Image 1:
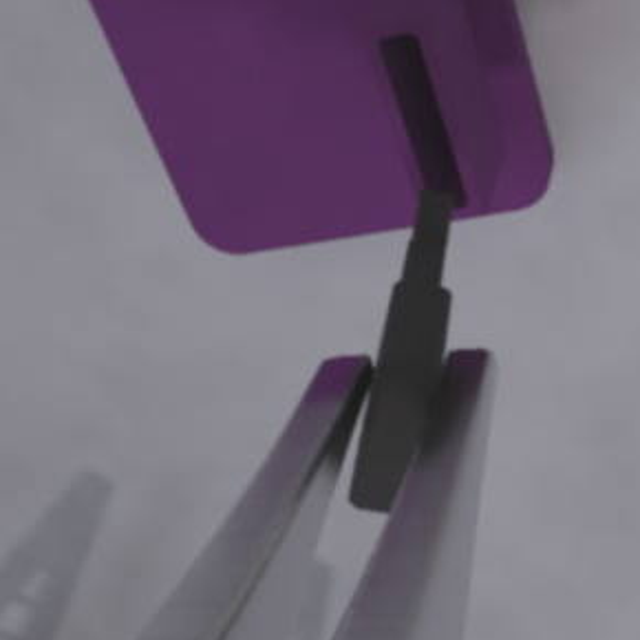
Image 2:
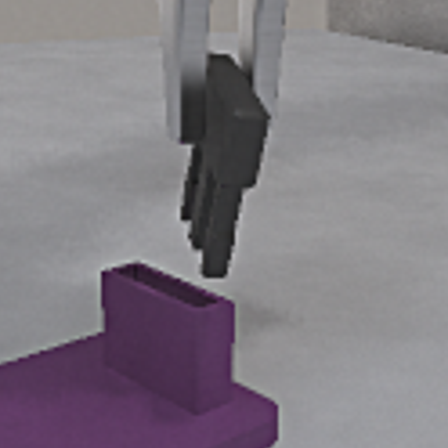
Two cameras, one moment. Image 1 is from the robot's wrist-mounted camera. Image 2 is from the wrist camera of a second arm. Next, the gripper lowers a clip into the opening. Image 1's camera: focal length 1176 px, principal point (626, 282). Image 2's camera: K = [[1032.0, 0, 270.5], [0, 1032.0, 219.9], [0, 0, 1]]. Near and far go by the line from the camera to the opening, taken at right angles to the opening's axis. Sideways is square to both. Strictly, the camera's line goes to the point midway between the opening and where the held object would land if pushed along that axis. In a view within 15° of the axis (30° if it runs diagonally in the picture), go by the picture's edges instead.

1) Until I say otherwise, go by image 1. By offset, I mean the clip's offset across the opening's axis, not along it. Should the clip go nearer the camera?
Yes
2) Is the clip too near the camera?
No
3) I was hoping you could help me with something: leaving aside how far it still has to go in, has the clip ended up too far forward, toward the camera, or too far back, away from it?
back
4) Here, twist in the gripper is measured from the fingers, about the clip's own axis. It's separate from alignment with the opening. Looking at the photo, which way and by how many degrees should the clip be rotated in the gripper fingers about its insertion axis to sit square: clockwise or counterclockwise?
counterclockwise, 23°
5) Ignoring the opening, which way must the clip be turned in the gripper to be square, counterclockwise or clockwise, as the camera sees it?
It must be turned counterclockwise in the gripper.
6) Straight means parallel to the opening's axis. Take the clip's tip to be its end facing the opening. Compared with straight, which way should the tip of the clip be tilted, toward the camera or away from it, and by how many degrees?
Away from the camera, 10°
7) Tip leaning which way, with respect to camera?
Toward the camera.
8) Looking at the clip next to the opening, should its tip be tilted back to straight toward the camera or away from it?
Its tip should be tilted back away from the camera.
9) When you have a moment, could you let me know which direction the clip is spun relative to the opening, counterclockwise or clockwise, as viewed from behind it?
Clockwise
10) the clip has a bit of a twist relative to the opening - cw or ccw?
cw
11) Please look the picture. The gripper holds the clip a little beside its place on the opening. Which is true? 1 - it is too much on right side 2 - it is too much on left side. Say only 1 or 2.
1
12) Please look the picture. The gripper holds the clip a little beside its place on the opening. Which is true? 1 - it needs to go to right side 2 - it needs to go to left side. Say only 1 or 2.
2
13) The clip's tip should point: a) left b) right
b
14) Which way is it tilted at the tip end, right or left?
left
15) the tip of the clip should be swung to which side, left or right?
right
